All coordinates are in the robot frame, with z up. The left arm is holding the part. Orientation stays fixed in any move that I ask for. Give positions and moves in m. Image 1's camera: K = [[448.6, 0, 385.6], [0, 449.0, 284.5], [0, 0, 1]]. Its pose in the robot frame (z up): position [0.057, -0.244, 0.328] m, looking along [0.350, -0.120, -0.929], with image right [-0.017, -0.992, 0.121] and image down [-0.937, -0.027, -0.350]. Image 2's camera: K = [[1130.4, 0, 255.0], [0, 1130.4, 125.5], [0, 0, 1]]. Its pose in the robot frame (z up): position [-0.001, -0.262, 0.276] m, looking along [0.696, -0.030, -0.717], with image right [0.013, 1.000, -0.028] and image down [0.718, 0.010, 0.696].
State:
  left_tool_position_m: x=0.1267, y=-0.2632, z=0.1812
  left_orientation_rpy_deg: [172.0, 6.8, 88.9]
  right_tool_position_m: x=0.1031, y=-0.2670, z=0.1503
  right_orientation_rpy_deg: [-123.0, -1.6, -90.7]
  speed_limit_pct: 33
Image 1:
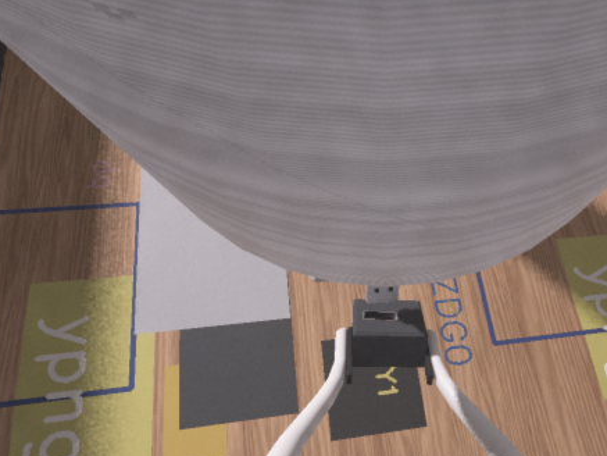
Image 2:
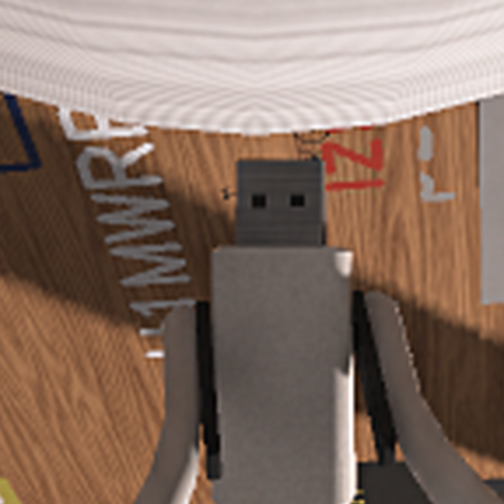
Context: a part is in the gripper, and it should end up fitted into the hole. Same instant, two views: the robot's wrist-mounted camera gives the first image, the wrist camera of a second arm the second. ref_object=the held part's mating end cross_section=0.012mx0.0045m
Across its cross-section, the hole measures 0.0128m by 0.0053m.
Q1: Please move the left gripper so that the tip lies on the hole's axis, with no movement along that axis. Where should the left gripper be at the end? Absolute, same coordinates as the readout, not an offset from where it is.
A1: x=0.1266, y=-0.2633, z=0.1813
